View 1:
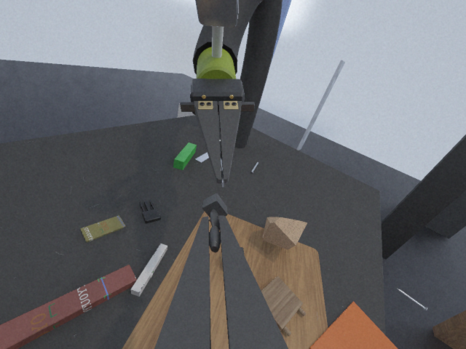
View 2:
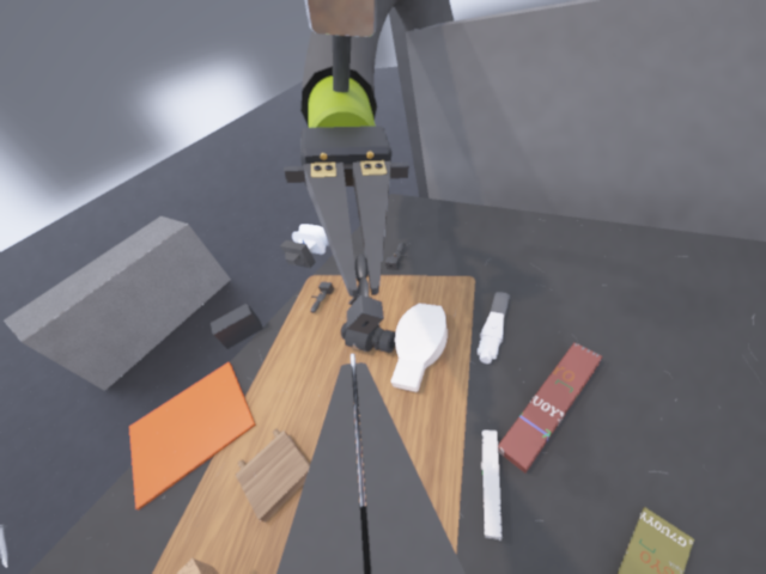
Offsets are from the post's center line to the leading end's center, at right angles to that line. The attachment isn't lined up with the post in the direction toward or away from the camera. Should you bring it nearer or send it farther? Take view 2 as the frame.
Nearer

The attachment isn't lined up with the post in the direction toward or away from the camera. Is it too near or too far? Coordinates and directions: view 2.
Too far

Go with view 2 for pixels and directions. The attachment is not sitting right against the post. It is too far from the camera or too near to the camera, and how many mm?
Too far from the camera, by 5.3 mm.

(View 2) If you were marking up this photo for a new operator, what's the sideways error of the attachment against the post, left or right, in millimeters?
Right, 7.0 mm

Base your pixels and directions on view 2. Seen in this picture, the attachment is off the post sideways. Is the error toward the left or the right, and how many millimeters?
Toward the right, 7.0 mm
